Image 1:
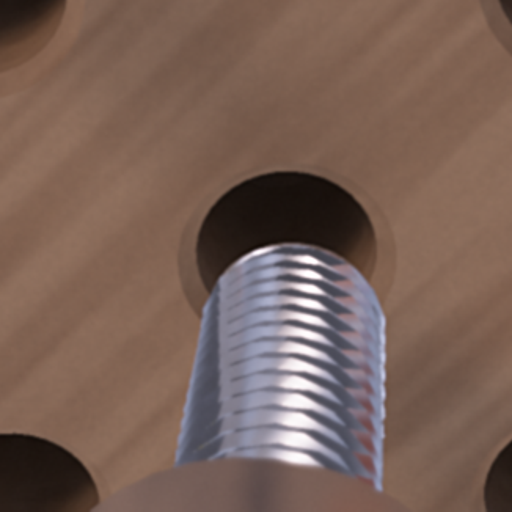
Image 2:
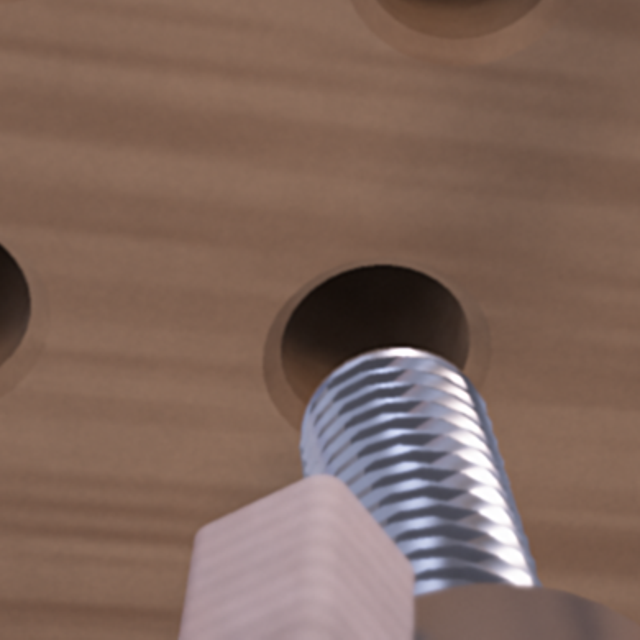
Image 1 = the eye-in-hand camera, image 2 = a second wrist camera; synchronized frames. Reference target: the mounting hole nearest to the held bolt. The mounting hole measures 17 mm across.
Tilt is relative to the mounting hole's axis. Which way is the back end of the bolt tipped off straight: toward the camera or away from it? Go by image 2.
The back end is tipped toward the camera.
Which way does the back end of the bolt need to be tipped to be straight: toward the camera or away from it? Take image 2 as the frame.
The back end needs to be tipped away from the camera.
